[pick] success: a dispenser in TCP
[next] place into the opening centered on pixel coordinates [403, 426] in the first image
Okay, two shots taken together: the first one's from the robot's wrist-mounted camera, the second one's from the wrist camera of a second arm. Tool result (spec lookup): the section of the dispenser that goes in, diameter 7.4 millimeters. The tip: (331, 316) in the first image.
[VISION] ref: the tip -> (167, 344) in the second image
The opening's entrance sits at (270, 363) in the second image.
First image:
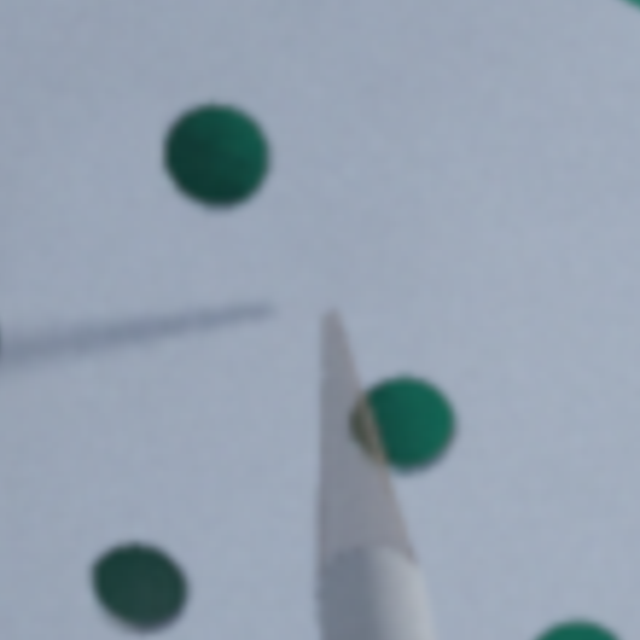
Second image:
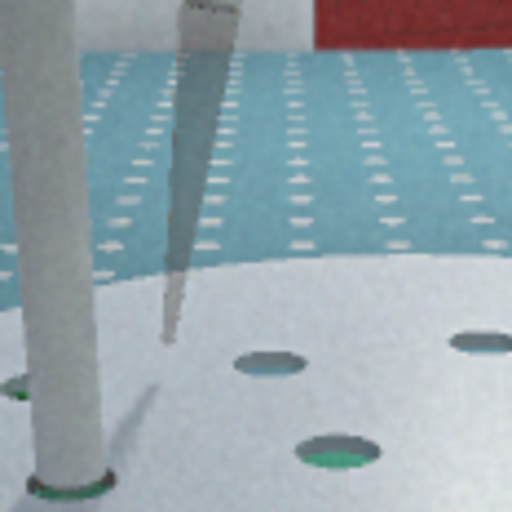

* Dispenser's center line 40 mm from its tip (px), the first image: (365, 562)
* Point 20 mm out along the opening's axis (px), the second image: (268, 215)
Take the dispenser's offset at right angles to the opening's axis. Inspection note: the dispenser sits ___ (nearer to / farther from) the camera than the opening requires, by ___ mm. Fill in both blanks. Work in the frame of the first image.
Nearer to, 12 mm
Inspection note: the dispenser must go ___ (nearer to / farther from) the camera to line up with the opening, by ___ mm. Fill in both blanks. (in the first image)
Farther from, 12 mm
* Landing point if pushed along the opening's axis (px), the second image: (168, 370)
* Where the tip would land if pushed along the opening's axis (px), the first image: (331, 304)
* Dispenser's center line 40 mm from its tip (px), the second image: (207, 29)
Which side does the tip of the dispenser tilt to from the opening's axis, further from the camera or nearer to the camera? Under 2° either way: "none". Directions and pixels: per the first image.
Nearer
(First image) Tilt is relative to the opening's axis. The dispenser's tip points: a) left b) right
a
